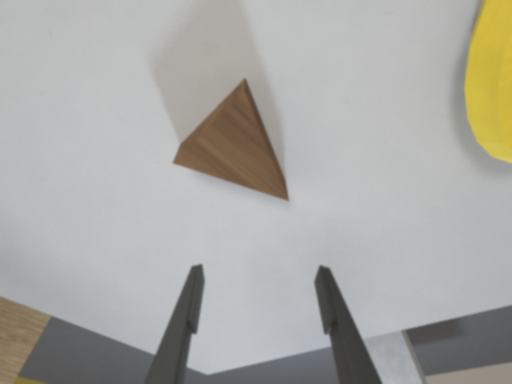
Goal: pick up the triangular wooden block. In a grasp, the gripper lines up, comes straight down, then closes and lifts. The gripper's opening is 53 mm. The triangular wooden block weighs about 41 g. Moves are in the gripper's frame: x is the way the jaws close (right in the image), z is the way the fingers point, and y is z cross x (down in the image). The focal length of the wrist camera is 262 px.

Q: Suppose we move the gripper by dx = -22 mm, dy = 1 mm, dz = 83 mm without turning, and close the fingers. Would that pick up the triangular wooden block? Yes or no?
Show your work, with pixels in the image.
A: Open fingertips: [189, 169] and [263, 170]
Their height above the table: 19 mm
Way in: a finger hits the triangular wooden block at [186, 167].
Answer: No
